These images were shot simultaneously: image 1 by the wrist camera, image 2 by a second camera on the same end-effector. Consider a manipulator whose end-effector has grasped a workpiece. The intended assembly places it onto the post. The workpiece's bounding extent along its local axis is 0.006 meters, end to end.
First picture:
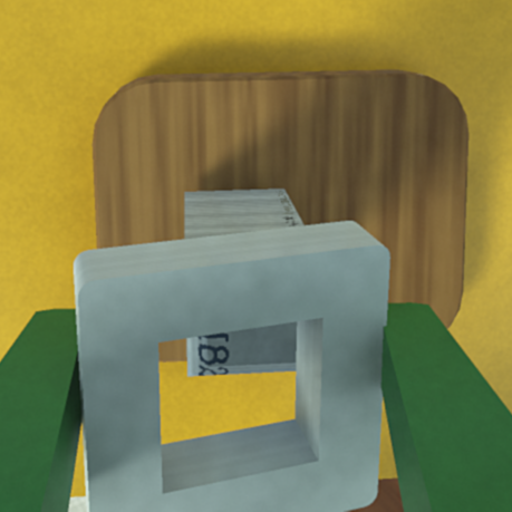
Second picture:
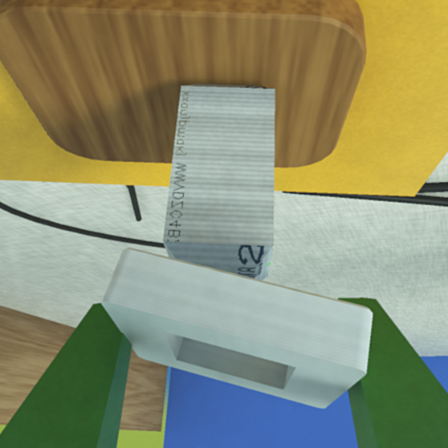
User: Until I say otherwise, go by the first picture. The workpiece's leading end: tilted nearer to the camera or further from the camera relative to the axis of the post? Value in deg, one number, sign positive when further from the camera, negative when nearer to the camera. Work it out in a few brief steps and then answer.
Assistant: Leading end at (224, 365)
10 mm back along its center line: (259, 439)
If it were straight, that would be at (232, 433)
The difference has a component of 13.1 px further from the camera
At about 12.17 px/mm, that's 13.1 / 12.17 = 1.1 mm
Its tail end leans asin(1.1 / 10) = 6° that way, so its leading end points nearer to the camera
=> -6
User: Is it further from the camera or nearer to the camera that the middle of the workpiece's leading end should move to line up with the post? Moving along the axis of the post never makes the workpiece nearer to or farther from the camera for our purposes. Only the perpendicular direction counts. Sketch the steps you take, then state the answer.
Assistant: The first picture: leading end at (224, 365), post at (253, 321)
The second picture: leading end at (241, 312), post at (218, 275)
Let g be the gap along the axis, d the offset away from the first picture's camera, and s the offset to the right in the first picture
s ≈ -3.3 mm
In the first picture it looks 3.1 mm out along the axis: 0.43 g + 0.9 d + 0.05 s = 3.1
In the second picture it looks 4.1 mm out along the axis: 0.96 g - 0.26 d + 0.05 s = 4.1
Solving: g = 4.8 mm, d = 1.3 mm
=> Nearer
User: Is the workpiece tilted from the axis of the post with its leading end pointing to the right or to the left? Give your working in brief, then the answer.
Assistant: Leading end at (224, 365)
10 mm back along its center line: (259, 439)
If it were straight, that would be at (232, 433)
The difference has a component of 25.7 px to the right
At about 13.3 px/mm, that's 25.7 / 13.3 = 1.9 mm
Its tail end leans asin(1.9 / 10) = 11° that way, so its leading end points to the left
=> Left
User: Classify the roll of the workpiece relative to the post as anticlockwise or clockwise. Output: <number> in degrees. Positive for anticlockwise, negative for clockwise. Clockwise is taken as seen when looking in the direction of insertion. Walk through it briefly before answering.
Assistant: Across its leading end, its midline runs from (80, 389) to (354, 344)
Matched to the post, that would run from (80, 389) to (354, 344)
So it's rolled about 0°
=> 0
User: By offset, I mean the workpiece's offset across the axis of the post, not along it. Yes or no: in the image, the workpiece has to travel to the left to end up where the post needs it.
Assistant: No
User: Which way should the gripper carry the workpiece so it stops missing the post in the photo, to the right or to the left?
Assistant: It should carry it to the right.
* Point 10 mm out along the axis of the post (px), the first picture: (265, 375)
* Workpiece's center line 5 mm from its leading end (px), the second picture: (230, 356)
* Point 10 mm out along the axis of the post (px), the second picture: (213, 361)
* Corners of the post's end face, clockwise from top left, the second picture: (179, 264), (255, 267), (253, 286), (186, 283)
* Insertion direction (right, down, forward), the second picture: [0.04, -0.88, 0.48]
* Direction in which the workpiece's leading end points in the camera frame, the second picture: [0.25, -0.81, 0.53]
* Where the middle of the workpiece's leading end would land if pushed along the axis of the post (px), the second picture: (243, 272)
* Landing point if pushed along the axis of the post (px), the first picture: (221, 340)
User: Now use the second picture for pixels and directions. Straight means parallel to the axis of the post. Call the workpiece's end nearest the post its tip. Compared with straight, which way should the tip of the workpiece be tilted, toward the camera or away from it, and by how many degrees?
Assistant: Toward the camera, 4°
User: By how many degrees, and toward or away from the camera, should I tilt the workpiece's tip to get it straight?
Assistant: 4 degrees, toward the camera.
